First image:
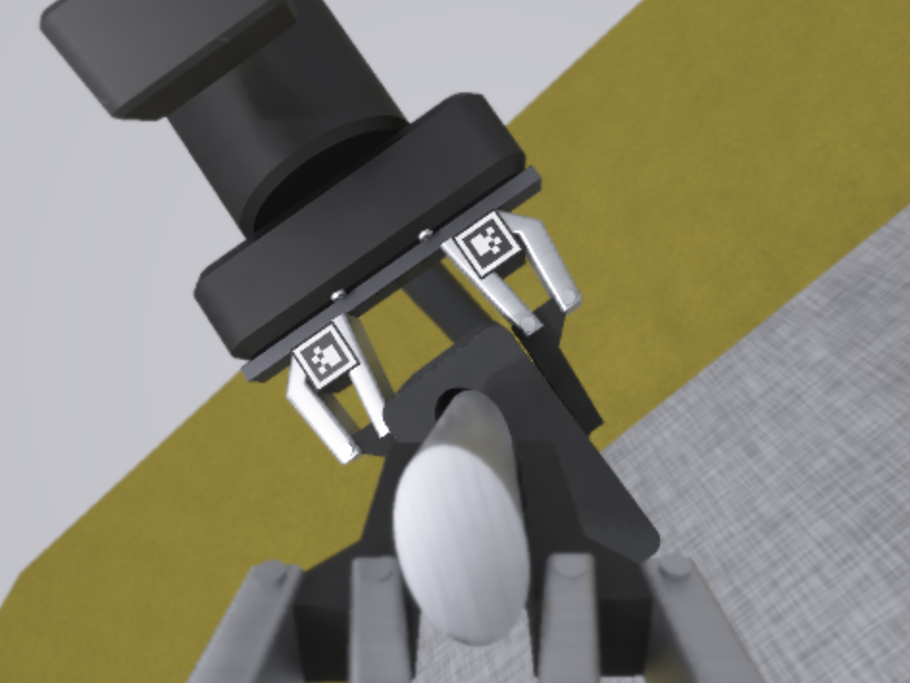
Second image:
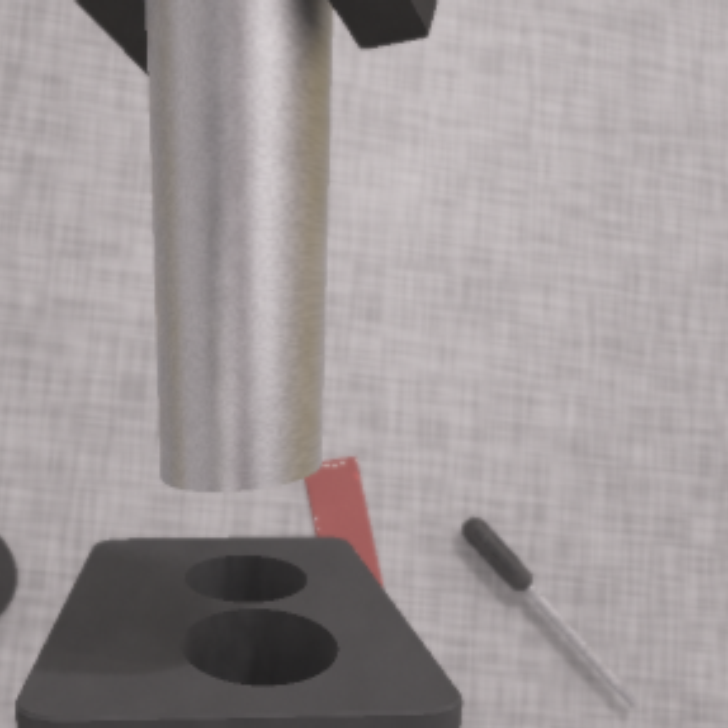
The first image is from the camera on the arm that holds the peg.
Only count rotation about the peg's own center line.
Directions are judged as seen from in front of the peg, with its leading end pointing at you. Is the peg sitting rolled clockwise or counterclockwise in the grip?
clockwise
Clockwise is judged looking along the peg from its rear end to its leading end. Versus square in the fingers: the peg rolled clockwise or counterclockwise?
counterclockwise
